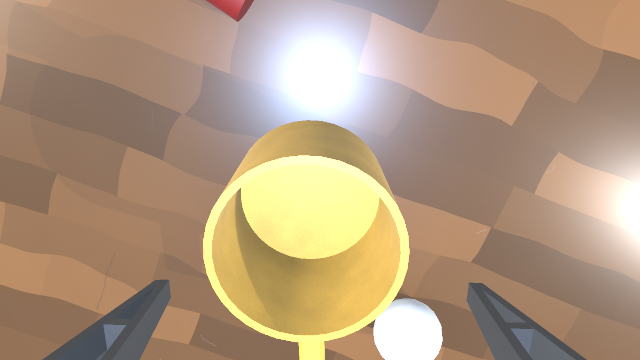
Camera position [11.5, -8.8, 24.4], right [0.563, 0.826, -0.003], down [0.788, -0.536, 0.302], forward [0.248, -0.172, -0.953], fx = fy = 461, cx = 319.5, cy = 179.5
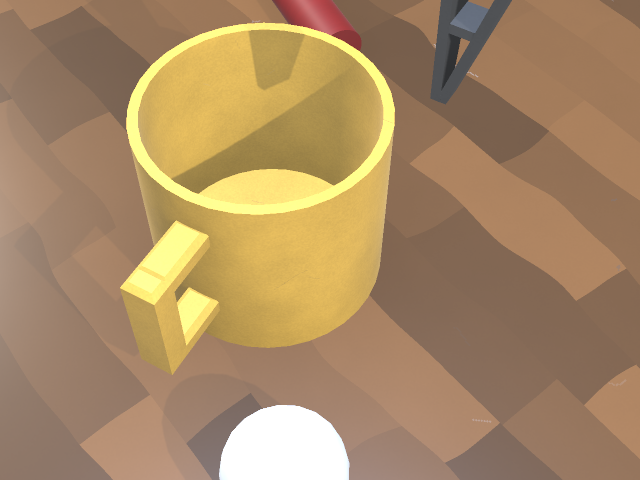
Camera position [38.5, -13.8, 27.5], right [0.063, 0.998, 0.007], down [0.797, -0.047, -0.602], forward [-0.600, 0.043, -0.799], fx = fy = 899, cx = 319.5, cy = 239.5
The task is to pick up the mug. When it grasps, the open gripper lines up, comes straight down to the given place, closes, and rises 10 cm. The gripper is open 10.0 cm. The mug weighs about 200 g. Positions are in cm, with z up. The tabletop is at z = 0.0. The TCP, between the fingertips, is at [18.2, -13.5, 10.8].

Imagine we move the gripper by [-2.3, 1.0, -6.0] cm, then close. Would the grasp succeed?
No.

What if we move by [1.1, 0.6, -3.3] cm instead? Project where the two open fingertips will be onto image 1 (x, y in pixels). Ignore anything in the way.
[224, 258] and [468, 260]

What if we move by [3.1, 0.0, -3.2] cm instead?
[242, 303] and [481, 305]
